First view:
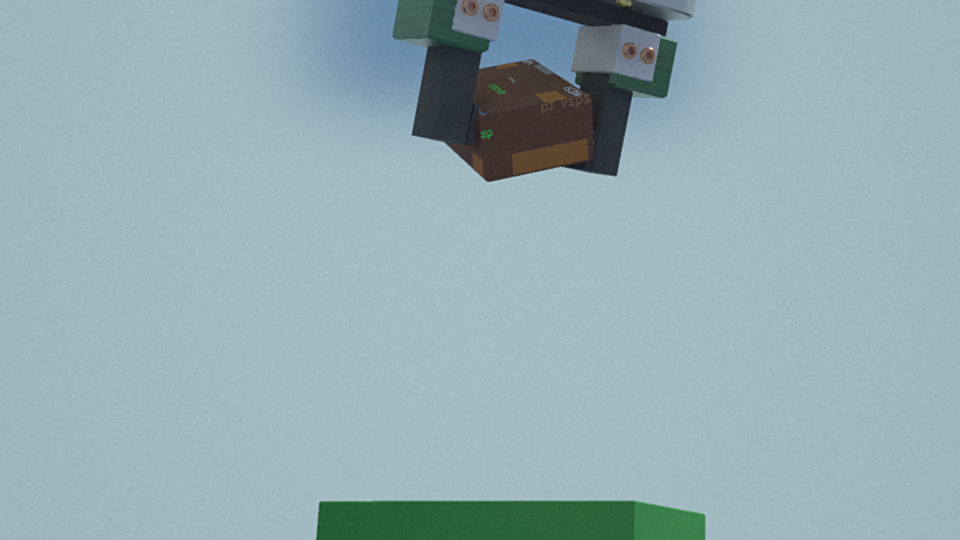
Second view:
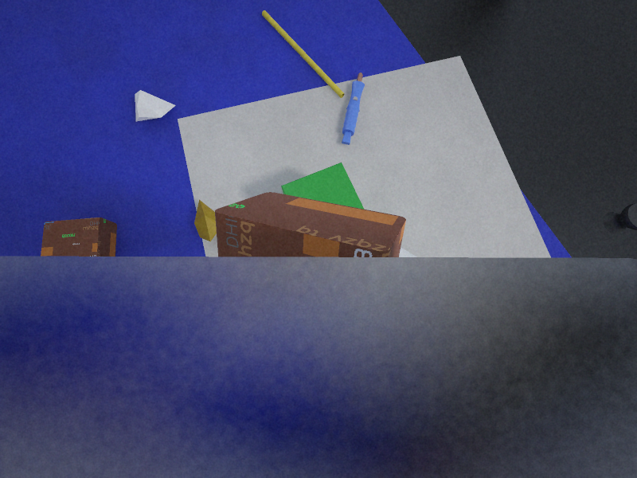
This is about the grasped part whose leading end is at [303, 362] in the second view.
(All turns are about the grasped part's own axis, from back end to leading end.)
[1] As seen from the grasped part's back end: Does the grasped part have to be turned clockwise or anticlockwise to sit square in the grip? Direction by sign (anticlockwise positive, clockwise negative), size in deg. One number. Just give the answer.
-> +24

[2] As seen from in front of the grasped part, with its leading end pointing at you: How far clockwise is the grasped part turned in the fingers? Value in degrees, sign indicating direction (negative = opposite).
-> -24

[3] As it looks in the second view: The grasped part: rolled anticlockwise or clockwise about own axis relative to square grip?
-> clockwise

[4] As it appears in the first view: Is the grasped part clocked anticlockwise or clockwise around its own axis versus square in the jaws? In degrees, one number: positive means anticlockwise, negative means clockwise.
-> +24
